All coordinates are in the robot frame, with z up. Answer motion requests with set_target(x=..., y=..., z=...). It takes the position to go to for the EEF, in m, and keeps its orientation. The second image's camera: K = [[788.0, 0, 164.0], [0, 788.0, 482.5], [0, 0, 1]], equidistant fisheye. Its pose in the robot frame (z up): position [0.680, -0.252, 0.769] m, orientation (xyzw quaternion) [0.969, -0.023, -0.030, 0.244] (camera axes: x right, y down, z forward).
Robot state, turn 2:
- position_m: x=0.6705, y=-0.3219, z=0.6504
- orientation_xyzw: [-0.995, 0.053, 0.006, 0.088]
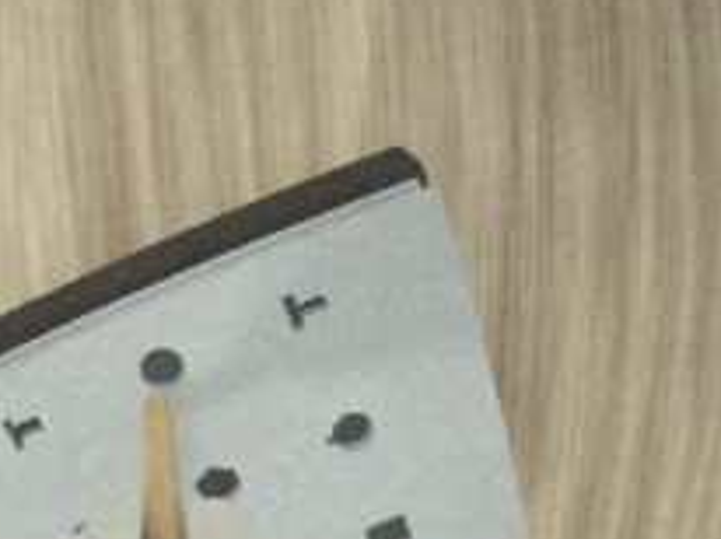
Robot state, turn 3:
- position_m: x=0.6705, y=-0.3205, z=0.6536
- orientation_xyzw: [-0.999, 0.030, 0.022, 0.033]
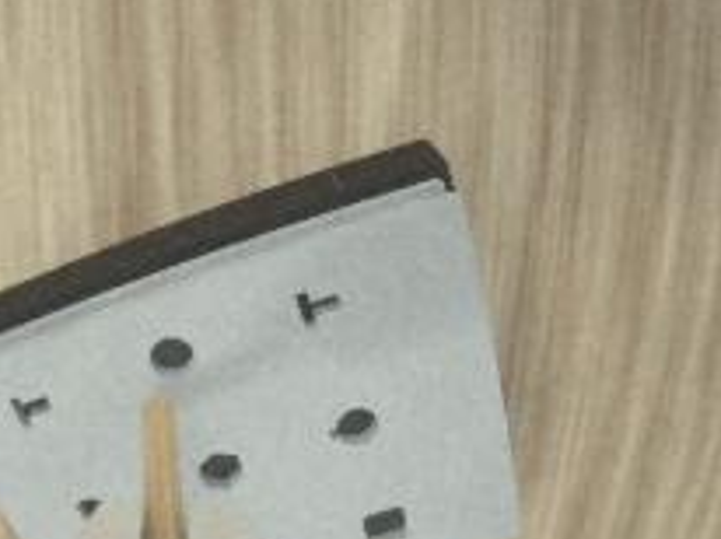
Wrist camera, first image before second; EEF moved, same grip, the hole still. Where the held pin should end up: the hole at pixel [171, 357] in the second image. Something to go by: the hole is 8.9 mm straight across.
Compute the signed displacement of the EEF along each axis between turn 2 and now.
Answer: x=0.0000, y=0.0014, z=0.0032
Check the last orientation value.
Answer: [-0.999, 0.030, 0.022, 0.033]
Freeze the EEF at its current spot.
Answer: set_target(x=0.6705, y=-0.3205, z=0.6536)
